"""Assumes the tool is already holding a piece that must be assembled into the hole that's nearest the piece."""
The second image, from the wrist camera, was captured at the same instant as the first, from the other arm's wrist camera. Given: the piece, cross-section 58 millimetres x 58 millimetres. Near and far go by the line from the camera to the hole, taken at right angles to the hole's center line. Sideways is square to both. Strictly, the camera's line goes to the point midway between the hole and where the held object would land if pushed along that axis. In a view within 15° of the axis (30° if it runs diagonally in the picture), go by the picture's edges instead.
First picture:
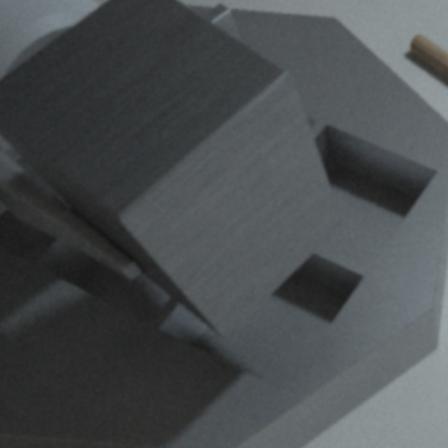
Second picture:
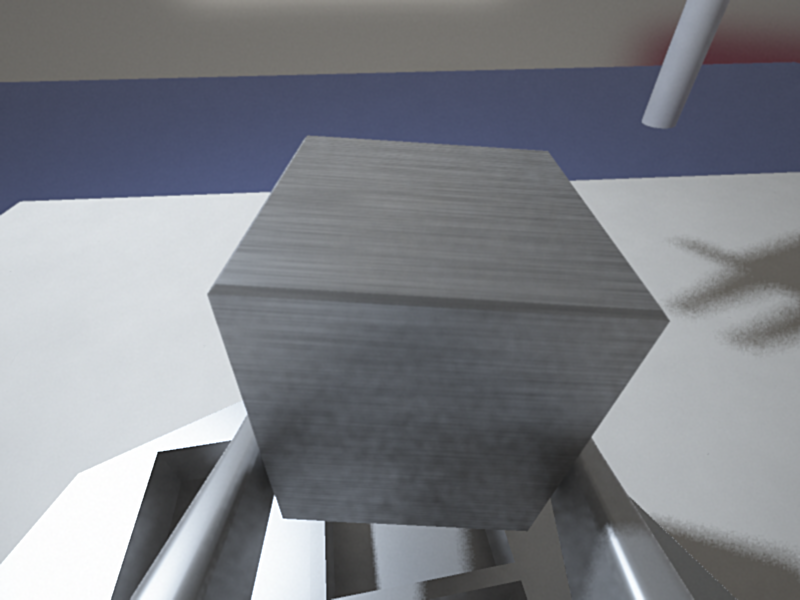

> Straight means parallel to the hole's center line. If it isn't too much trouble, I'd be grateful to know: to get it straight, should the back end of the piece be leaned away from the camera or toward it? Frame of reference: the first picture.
Away

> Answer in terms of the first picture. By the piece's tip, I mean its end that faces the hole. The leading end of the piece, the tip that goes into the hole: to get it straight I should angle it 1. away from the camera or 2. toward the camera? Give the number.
2

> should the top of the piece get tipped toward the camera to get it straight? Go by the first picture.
no

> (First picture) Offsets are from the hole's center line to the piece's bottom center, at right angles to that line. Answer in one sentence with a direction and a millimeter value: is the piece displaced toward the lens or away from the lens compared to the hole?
It is displaced 1 mm away from the lens.

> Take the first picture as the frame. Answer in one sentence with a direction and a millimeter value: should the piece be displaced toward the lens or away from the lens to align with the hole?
It should be displaced 1 mm toward the lens.

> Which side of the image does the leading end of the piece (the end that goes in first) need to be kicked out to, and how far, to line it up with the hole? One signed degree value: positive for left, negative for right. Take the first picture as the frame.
3°

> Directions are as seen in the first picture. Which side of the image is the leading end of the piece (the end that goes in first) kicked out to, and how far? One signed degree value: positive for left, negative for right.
-3°

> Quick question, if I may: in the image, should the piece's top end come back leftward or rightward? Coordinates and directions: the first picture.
It should come back 3° rightward.

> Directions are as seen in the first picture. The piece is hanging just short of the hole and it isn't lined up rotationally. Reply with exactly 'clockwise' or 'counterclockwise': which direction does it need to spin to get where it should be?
counterclockwise

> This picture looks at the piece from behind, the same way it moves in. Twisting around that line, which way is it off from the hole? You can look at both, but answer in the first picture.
Clockwise.

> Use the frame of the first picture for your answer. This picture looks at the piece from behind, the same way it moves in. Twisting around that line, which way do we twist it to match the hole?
Counterclockwise.
